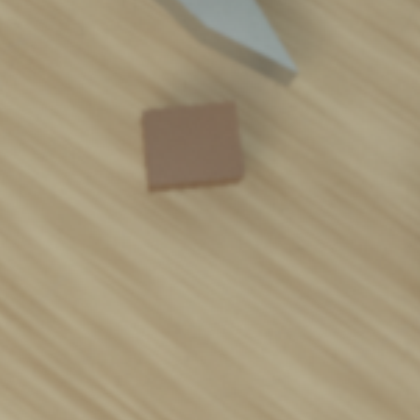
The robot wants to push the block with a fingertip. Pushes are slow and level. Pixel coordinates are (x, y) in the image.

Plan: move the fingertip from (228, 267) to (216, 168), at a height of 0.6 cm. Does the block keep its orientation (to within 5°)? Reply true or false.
false
